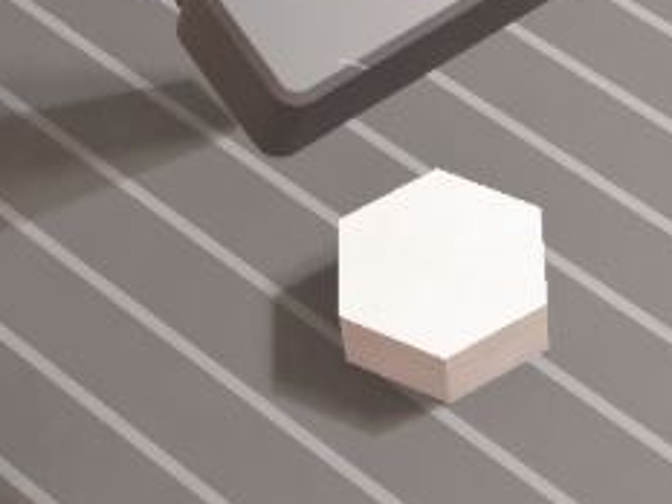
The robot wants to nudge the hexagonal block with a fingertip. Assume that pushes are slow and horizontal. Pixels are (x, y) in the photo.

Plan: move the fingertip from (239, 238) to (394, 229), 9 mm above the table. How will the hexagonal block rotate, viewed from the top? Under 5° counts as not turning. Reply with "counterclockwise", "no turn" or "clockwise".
clockwise

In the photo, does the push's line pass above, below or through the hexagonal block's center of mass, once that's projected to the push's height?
Above it

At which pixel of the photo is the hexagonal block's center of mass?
(443, 284)

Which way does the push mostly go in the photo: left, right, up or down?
right
